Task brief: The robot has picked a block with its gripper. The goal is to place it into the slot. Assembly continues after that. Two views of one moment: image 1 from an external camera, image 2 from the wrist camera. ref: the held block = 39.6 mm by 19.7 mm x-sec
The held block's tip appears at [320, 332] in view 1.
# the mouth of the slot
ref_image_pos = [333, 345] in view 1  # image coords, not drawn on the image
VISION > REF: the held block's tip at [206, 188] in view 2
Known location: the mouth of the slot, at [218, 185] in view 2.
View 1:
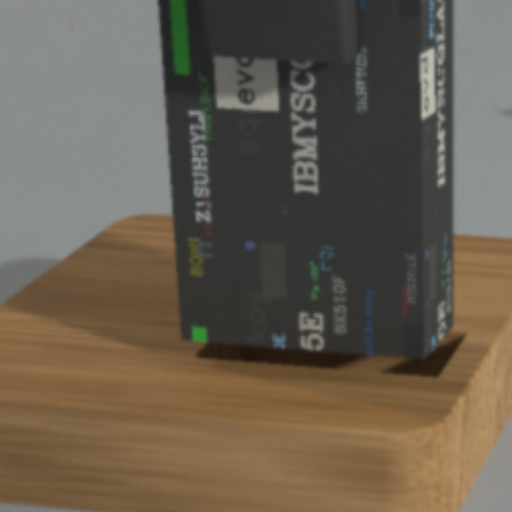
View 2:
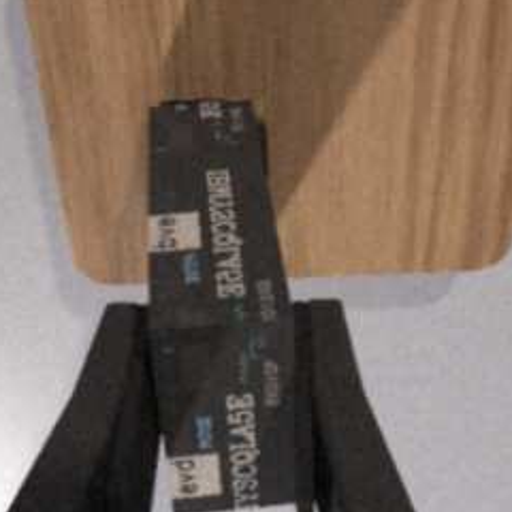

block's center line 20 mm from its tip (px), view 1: [316, 208]
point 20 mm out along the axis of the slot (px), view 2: [217, 244]
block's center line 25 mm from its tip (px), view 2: [214, 265]
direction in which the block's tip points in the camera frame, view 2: [-0.12, -0.55, 0.83]
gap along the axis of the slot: 2.8 mm
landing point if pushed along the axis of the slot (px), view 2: [207, 181]
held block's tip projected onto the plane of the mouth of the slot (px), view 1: [321, 349]
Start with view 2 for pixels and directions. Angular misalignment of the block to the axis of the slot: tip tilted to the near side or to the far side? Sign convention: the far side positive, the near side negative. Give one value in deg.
0
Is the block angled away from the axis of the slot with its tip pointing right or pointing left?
left
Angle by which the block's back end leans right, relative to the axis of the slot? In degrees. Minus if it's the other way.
5
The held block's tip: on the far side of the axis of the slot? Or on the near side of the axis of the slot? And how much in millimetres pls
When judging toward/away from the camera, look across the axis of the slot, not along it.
1.0 mm to the near side
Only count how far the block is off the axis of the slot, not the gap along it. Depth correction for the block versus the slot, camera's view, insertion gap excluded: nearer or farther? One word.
farther
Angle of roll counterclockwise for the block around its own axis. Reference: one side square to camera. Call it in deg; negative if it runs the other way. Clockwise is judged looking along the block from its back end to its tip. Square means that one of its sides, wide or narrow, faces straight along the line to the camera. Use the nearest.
-1
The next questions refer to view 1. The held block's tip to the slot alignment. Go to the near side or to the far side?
far side
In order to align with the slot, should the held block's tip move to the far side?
yes
